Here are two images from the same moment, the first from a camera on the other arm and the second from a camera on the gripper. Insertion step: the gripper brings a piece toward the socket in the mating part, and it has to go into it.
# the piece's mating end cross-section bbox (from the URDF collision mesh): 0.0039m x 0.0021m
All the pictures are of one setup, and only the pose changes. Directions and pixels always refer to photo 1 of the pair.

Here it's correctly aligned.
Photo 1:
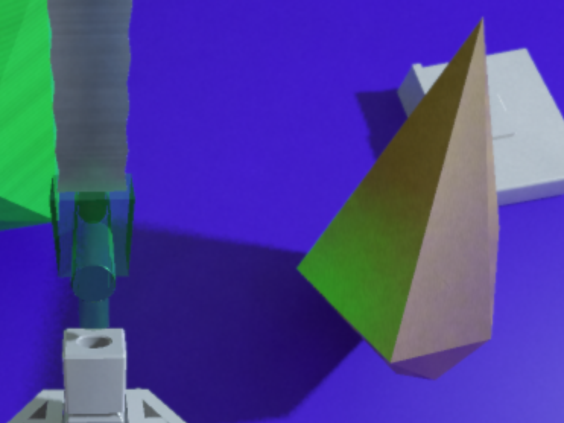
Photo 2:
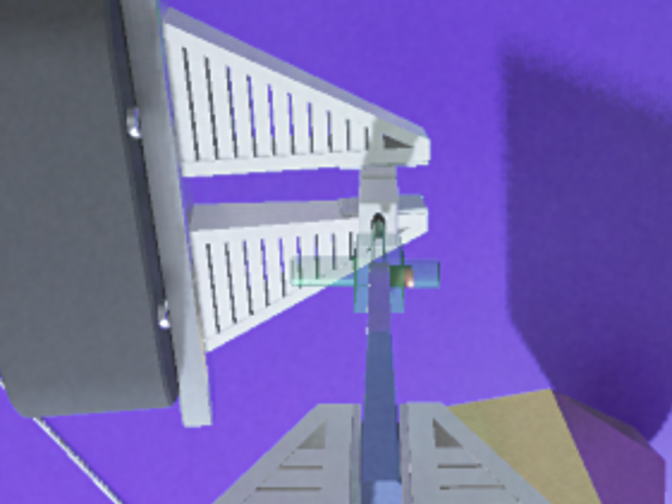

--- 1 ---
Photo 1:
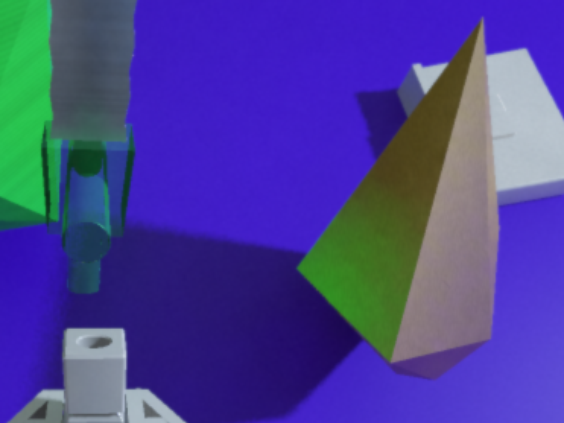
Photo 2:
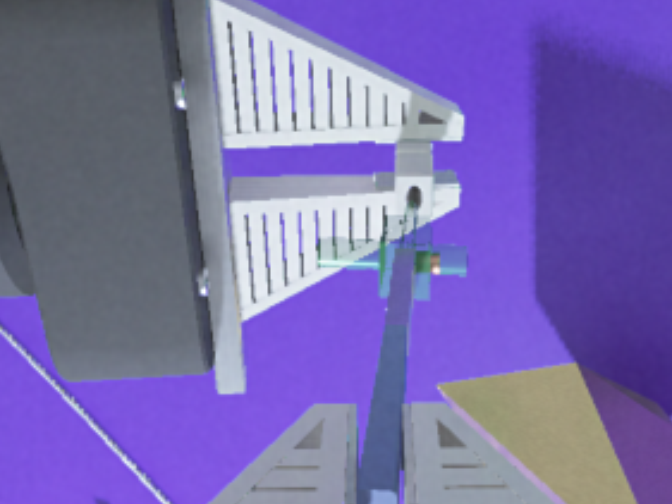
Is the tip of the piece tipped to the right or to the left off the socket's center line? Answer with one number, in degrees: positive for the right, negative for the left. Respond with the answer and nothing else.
-3

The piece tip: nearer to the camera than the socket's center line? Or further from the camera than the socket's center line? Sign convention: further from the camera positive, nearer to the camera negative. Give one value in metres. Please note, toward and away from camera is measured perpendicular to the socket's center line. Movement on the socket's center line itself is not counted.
-0.001

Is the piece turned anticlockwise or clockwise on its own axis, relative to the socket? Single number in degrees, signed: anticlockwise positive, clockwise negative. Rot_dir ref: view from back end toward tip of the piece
0

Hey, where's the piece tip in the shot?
(83, 289)

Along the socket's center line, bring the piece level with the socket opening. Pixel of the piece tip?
(84, 344)

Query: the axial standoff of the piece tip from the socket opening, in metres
0.009 m

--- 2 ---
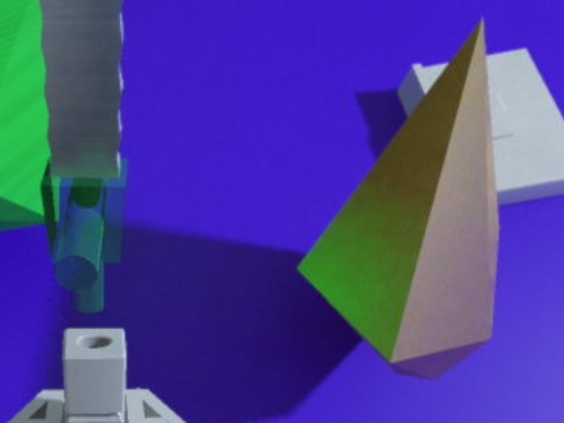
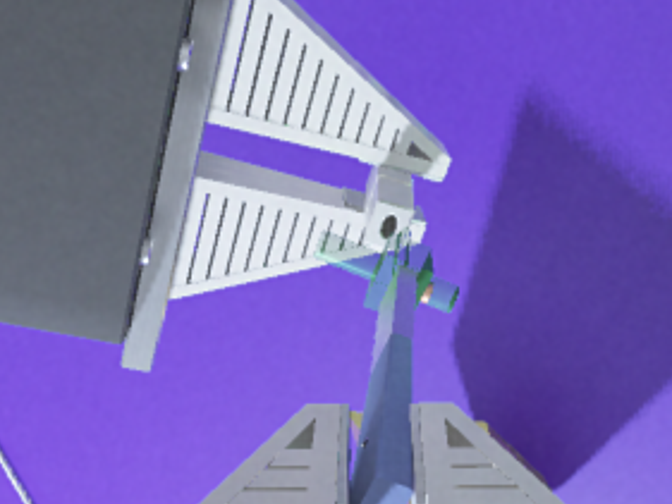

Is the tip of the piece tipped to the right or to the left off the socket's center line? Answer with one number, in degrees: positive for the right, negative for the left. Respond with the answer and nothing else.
0

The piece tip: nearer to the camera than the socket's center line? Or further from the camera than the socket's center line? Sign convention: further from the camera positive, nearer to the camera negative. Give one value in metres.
0.002

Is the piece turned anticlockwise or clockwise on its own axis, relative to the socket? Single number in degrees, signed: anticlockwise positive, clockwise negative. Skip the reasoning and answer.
-5

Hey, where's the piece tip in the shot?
(88, 308)

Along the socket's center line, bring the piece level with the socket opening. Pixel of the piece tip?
(89, 331)

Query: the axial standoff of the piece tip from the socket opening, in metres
0.004 m

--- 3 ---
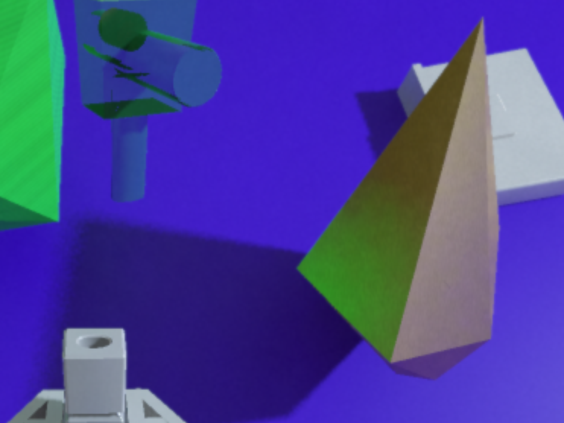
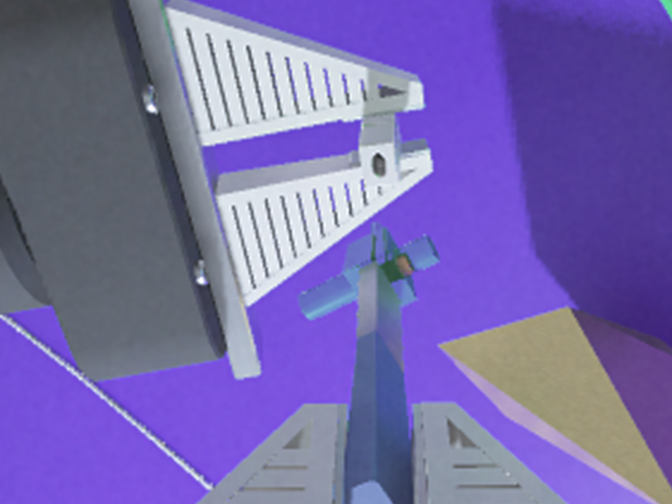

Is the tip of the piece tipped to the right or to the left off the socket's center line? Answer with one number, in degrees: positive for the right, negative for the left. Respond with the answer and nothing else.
0

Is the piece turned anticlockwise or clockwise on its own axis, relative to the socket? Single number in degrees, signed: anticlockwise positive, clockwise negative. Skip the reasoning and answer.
20

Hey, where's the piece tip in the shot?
(127, 198)

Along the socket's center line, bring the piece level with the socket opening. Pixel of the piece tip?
(123, 340)

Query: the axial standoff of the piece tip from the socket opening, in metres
0.020 m

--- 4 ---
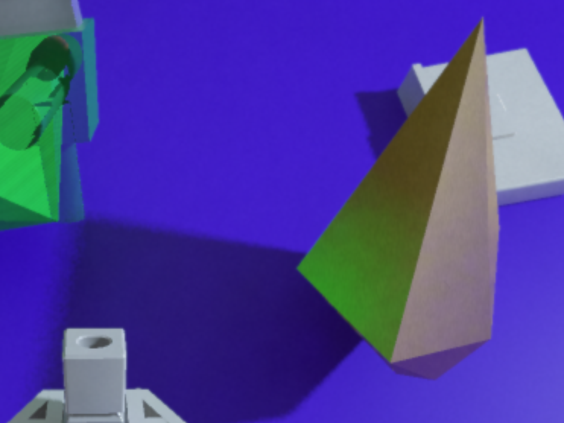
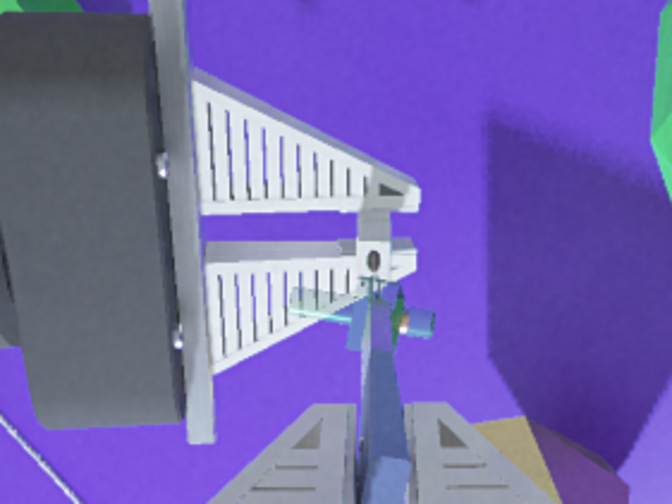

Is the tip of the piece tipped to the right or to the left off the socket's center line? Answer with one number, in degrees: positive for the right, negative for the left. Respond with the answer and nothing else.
6

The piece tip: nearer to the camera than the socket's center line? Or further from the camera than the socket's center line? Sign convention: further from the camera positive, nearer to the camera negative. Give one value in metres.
0.000

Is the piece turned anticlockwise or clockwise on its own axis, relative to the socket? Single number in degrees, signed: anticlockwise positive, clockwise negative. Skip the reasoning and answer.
-9

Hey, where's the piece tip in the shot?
(68, 218)

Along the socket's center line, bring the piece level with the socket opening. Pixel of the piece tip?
(73, 341)

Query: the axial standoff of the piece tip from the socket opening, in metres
0.018 m

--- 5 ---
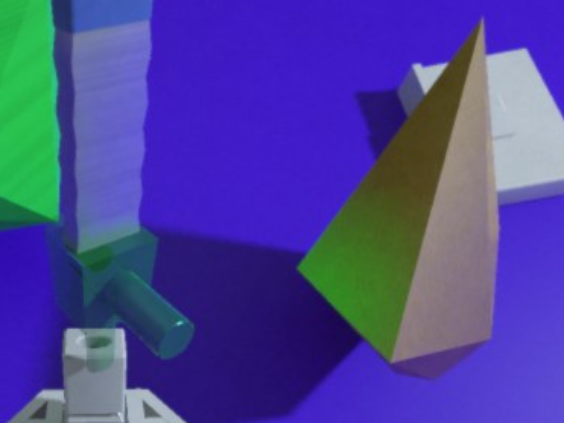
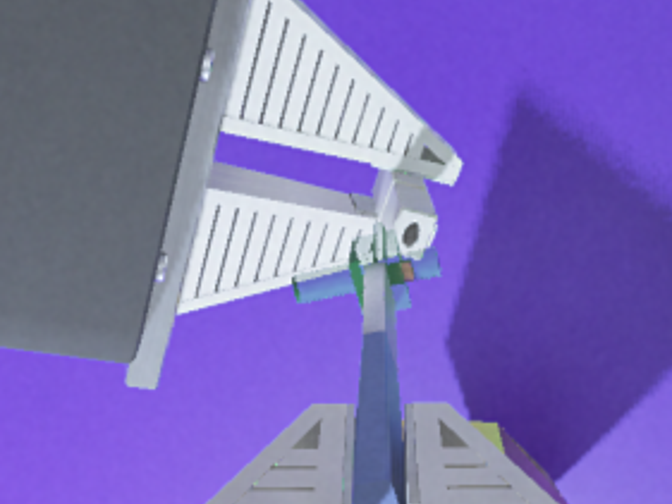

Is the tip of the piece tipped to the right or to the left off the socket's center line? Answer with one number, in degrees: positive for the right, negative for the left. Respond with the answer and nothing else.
0

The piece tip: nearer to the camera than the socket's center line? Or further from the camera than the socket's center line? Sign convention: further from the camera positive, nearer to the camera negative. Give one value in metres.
-0.005

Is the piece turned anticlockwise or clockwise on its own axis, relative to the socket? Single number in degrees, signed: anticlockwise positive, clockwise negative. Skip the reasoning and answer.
32

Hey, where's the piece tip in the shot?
(100, 365)

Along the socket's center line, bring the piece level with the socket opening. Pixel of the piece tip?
(100, 366)

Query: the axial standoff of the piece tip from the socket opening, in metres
0.000 m
